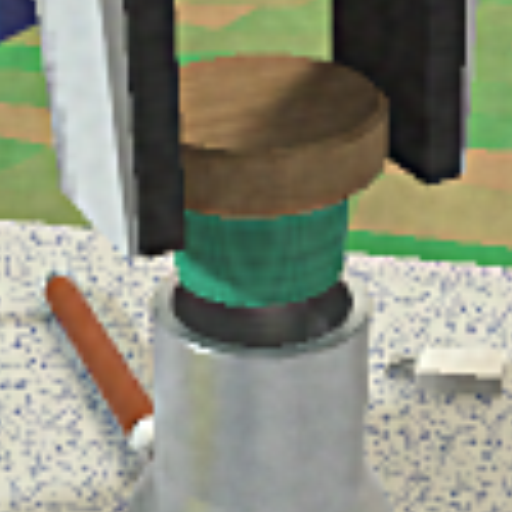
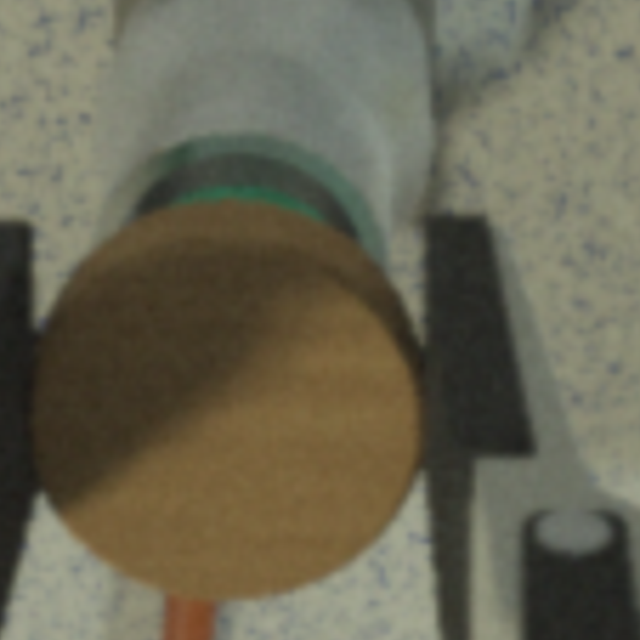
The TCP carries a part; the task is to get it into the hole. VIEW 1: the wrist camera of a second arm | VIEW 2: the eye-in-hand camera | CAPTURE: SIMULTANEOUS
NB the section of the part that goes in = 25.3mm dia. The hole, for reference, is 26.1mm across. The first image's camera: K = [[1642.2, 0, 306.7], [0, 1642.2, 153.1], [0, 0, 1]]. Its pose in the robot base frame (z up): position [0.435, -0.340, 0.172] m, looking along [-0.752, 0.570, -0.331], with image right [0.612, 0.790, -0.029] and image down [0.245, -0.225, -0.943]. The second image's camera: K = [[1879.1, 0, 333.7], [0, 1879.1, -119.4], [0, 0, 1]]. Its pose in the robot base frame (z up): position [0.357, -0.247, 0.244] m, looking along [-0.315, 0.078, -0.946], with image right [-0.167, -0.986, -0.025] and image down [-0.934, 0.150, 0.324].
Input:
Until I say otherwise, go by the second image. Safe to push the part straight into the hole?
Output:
Yes. It's lined up and straight, so guide it straight in.
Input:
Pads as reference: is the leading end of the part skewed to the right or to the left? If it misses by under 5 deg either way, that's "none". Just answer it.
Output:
none
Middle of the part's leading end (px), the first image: (260, 263)
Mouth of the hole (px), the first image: (261, 299)
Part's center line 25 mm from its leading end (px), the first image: (256, 100)
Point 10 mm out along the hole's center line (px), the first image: (262, 237)
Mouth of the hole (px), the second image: (239, 273)
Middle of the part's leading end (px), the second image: (238, 297)
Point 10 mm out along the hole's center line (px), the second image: (231, 316)
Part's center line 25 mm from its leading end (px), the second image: (225, 427)
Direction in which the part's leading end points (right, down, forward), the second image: [0.00, -0.24, 0.97]
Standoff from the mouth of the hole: 5.9 mm
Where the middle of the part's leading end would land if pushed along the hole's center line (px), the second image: (242, 272)
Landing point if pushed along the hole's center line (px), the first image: (260, 300)
